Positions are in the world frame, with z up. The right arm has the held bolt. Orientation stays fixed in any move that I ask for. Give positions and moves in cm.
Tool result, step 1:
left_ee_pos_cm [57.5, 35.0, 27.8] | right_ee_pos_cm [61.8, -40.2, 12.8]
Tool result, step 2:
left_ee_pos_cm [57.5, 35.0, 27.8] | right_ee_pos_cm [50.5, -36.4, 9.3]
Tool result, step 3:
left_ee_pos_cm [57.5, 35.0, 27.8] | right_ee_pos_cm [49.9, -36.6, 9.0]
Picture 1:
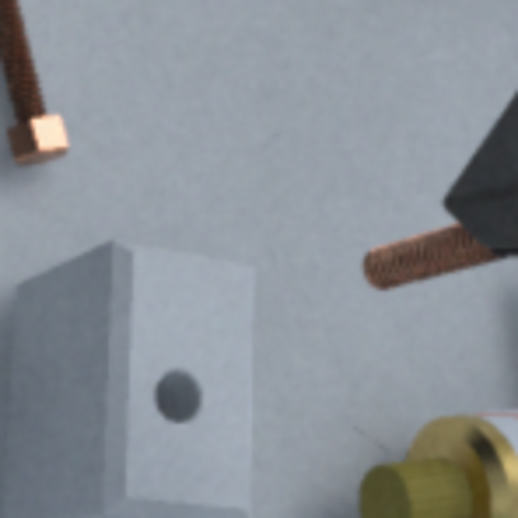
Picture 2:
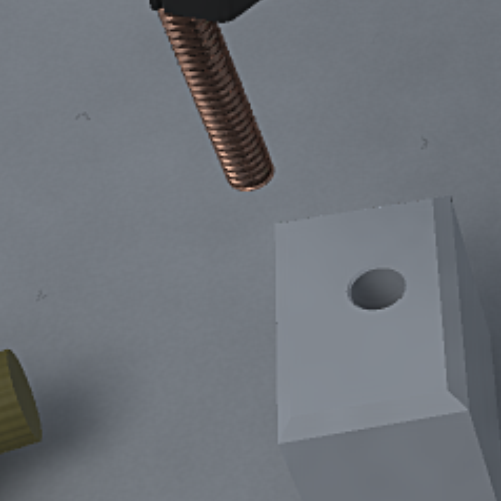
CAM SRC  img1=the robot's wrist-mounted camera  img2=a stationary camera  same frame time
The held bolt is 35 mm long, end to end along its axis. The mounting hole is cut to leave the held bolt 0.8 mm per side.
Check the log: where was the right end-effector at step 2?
[50.5, -36.4, 9.3]
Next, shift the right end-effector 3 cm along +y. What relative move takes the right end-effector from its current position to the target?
[0.0, 3.0, 0.0]
